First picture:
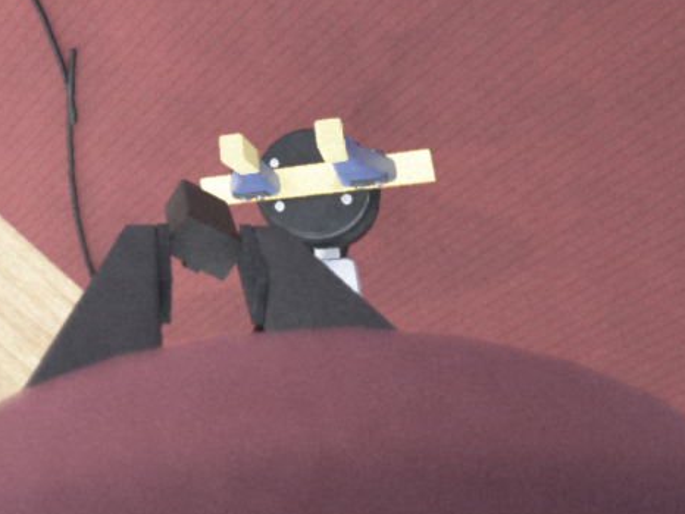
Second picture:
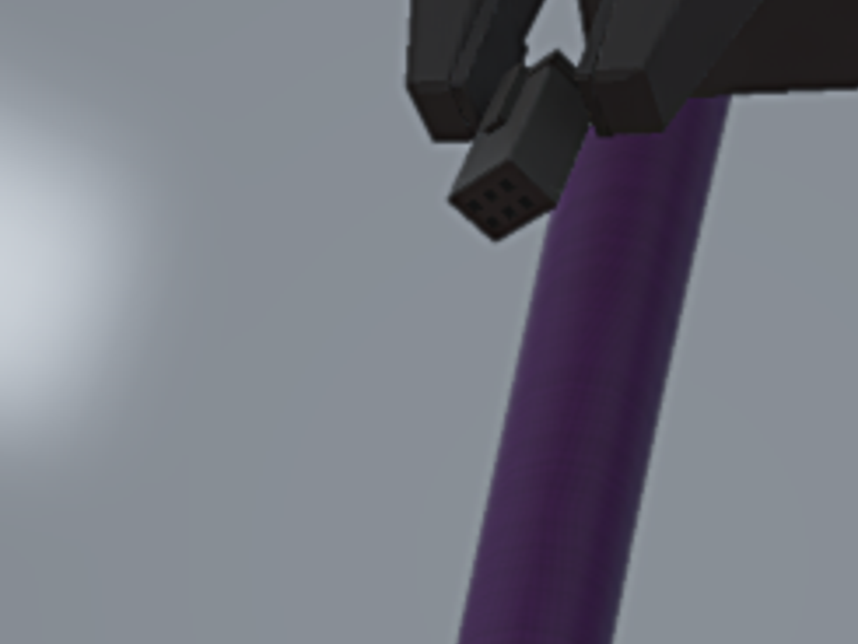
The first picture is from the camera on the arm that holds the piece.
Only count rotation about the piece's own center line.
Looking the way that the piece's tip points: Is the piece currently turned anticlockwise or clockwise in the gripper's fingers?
Clockwise
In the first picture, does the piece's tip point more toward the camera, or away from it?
Away
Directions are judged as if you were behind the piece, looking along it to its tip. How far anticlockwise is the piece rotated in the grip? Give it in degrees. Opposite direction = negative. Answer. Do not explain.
-30
